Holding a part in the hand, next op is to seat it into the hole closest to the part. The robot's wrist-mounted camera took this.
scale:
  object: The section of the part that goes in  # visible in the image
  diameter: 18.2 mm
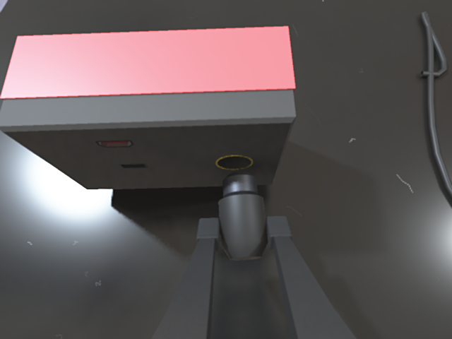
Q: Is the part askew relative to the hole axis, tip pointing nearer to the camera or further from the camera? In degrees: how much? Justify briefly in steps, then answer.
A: If it were straight, the part would be seen about 70° from end-on
It's seen about 70° from end-on
Its back end leans 70 - 70 = 0°
So: 0 degrees
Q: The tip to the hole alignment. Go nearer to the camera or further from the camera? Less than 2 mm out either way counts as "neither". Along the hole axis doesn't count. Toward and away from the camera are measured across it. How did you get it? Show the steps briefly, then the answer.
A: Tip at (238, 175), hole at (234, 162)
Gap along the axis ≈ 7.4 mm
Pushed straight in, it lands at (238, 163)
Its miss has a component of 0.5 px further from the camera
Scale that way ≈ 0.69 px/mm
Offset = 0.5 / 0.69 = 0.7 mm
So: neither
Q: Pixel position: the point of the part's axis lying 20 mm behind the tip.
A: (241, 212)
